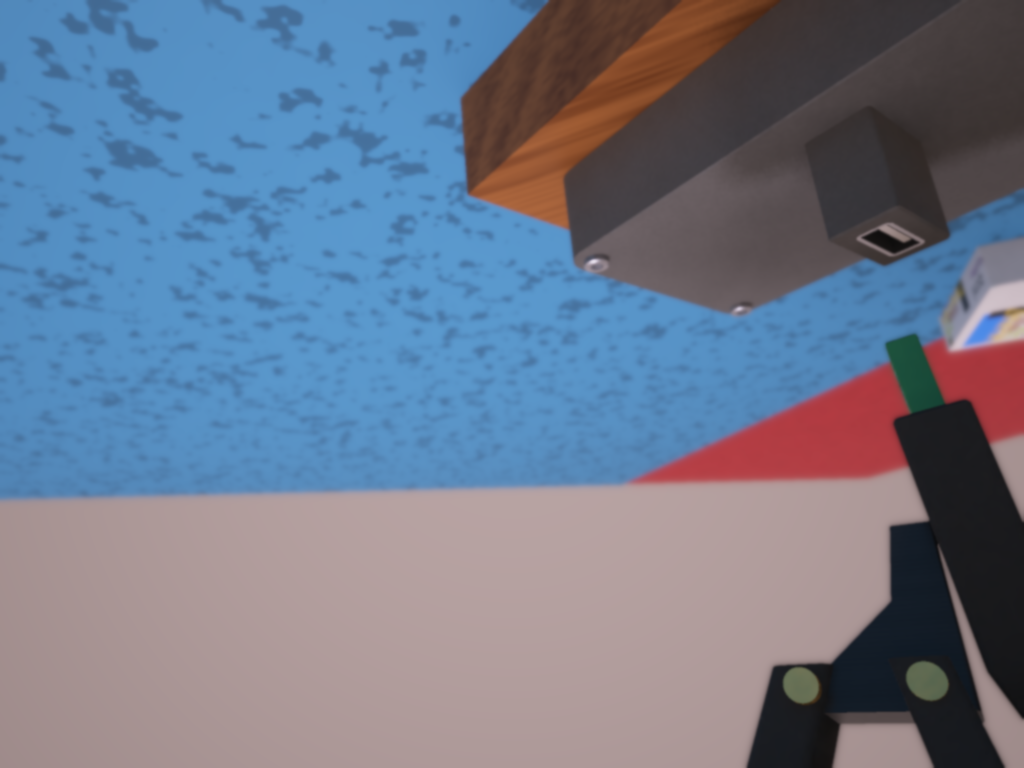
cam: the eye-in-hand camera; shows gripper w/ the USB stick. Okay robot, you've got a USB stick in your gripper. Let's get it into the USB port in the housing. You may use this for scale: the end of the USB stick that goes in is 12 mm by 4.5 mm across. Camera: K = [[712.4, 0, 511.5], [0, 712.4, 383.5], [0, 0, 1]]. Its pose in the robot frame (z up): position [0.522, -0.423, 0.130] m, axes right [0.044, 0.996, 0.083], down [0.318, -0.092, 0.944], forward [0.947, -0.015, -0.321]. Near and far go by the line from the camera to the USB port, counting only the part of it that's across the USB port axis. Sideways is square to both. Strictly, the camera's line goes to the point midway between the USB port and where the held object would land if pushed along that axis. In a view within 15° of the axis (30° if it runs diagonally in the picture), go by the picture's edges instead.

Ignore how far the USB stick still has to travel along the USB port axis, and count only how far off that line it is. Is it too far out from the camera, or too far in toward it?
Too far in toward the camera, 8.3 mm.
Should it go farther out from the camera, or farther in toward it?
Farther out from the camera, 8.3 mm.
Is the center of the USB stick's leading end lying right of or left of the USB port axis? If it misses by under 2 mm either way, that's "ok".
Left
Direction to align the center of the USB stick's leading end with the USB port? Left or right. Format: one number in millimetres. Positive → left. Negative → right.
-2.7
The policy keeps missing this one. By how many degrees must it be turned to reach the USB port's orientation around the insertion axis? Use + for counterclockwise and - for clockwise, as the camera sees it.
22.1°
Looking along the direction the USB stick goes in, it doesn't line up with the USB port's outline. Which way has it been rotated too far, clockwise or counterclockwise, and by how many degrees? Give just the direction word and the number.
clockwise 22.1
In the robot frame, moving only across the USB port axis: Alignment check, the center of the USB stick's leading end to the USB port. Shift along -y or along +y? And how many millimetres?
+y, 6.4 mm
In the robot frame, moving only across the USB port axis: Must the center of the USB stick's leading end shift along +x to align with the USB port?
Yes
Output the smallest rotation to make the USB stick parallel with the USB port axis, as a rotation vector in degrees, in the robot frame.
[4, 5, 0]
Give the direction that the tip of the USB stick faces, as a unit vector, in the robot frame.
[0.08, -0.06, -0.99]
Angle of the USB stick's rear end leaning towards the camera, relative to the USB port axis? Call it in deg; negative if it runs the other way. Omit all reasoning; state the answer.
2.3
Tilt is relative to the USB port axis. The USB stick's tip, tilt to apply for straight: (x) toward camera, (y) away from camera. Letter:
x
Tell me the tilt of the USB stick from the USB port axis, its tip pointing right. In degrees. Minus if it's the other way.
-5.5
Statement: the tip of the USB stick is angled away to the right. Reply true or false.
false
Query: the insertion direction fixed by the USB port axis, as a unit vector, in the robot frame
[0.00, 0.00, -1.00]
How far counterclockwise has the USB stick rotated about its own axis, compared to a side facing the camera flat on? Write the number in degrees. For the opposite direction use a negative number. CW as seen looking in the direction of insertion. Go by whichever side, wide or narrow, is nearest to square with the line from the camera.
-2.6
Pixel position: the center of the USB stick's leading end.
[902, 349]
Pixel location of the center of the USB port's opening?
[890, 240]
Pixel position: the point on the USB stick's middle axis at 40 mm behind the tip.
[1009, 613]
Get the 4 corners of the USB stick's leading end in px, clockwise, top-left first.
[883, 342], [916, 331], [920, 356], [890, 365]
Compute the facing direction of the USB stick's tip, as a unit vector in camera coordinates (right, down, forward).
[-0.14, -0.91, 0.40]
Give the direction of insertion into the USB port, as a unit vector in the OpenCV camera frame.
[-0.08, -0.94, 0.32]
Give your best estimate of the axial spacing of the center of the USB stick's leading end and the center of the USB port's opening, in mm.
22.2 mm
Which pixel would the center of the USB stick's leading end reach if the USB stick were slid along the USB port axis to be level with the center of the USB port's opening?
[868, 225]
